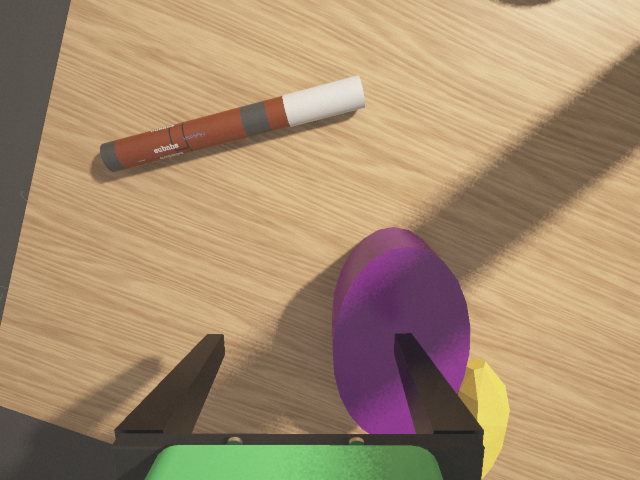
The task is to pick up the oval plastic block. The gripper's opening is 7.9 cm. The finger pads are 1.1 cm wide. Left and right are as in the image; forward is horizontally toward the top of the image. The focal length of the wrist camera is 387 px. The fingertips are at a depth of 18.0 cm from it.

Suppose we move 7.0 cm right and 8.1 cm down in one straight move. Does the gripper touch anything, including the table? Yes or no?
Yes
